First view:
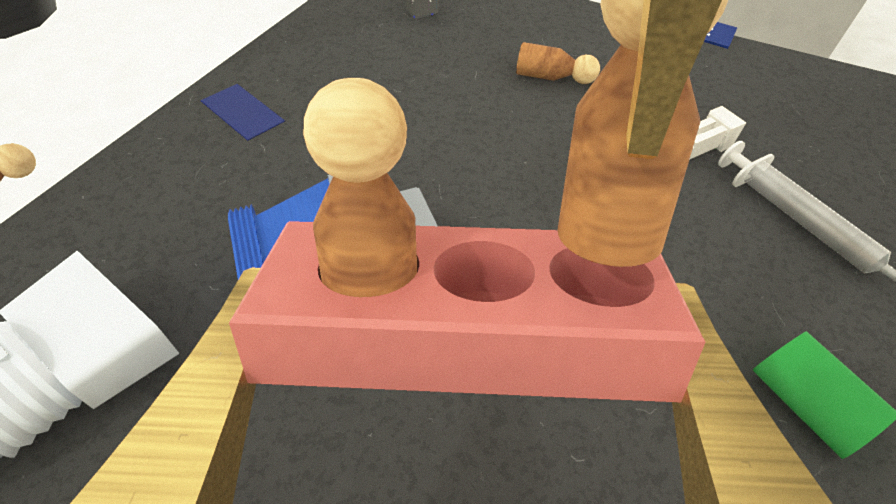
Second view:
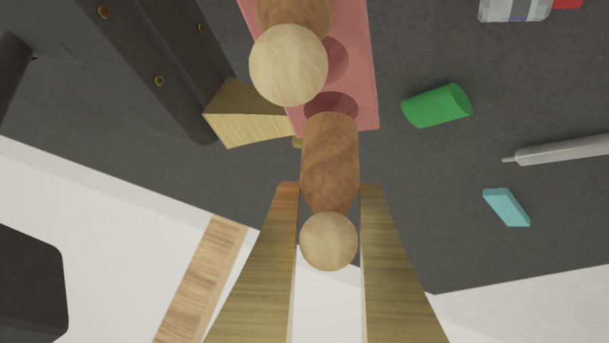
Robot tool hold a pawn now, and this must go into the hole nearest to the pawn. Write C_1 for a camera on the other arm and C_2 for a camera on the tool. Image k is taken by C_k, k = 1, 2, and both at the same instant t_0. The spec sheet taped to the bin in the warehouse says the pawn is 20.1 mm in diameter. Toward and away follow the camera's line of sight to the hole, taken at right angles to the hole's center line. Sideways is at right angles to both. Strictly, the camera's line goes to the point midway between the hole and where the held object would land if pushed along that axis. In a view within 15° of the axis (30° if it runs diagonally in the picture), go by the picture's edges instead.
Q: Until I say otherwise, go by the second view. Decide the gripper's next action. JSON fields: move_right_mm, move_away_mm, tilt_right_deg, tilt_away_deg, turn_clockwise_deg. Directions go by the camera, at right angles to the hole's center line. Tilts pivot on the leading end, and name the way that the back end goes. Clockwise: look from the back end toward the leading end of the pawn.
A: {"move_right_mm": 0.0, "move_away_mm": 0.0, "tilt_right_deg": 0, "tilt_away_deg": 0, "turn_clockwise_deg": 0}

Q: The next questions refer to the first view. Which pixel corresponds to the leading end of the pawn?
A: (608, 238)

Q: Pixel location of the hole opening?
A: (601, 273)

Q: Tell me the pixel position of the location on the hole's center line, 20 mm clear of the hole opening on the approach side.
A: (620, 186)

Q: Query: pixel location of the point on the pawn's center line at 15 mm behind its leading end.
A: (624, 168)

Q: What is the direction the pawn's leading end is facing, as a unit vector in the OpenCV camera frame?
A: [-0.01, 0.82, 0.57]

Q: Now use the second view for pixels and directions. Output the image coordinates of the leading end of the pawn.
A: (330, 128)

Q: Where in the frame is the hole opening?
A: (330, 111)

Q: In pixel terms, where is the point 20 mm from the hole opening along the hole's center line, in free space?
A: (330, 153)

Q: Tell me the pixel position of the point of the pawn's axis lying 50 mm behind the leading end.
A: (328, 261)

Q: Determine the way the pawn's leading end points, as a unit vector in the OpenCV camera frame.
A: [0.05, -0.84, 0.54]

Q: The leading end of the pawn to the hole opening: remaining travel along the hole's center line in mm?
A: 8.7 mm

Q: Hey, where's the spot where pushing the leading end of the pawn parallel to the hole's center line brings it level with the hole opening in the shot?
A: (330, 111)

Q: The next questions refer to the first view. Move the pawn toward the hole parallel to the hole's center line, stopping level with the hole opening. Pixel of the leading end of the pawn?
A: (601, 273)
